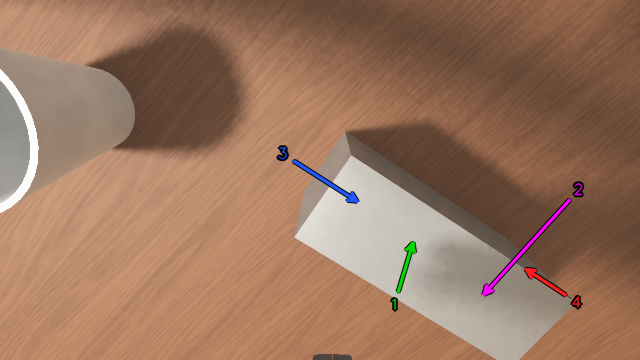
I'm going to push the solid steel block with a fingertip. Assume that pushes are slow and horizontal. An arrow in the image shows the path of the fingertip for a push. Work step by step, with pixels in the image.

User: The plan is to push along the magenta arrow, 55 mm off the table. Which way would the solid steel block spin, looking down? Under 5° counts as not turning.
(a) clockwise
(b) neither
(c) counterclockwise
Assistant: Center of mass: [419, 238]
Path: [569, 200] to [484, 293]
Looking along the push, its line passes 52 mm left of the center of mass.
Pushing on the left turns it clockwise.
Answer: a
